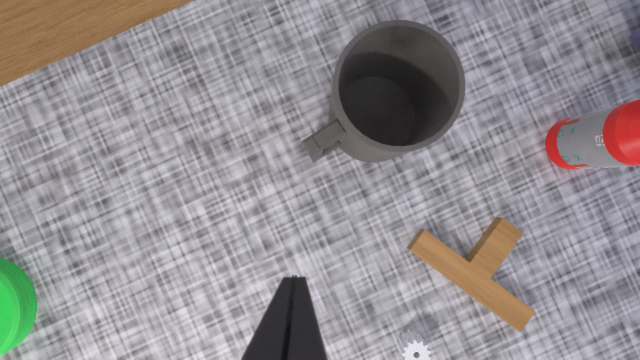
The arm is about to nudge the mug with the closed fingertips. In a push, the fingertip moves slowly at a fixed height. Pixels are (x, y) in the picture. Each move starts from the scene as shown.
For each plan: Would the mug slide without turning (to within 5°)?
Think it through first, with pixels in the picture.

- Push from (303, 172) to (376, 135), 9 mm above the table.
Center of mass: (375, 111)
Looking along the push, its line passes 15 mm right of the center of mass.
Pushing on the right turns it counterclockwise.
Answer: No

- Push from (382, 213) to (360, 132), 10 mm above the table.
Center of mass: (375, 111)
Looking along the push, its line passes 10 mm left of the center of mass.
Pushing on the left turns it clockwise.
Answer: No

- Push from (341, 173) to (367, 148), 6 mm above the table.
Center of mass: (375, 111)
Looking along the push, its line passes 18 mm right of the center of mass.
Pushing on the right turns it counterclockwise.
Answer: No

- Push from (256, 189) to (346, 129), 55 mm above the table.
Center of mass: (375, 111)
The line of the push goes through the center of mass.
That leaves almost no lever to turn it.
Answer: Yes

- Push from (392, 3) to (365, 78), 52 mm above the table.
Center of mass: (375, 111)
Looking along the push, its line passes 16 mm right of the center of mass.
Pushing on the right turns it counterclockwise.
Answer: No

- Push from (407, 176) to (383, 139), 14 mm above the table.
Center of mass: (375, 111)
The line of the push goes through the center of mass.
That leaves almost no lever to turn it.
Answer: Yes
